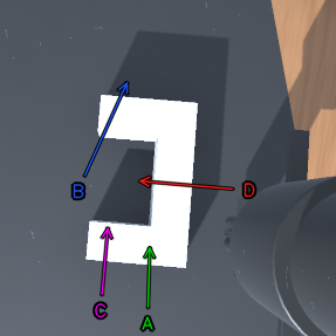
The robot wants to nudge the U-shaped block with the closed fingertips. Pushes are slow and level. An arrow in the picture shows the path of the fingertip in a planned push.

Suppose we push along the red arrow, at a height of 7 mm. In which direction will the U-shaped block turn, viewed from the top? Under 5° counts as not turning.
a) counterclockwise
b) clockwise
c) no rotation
c
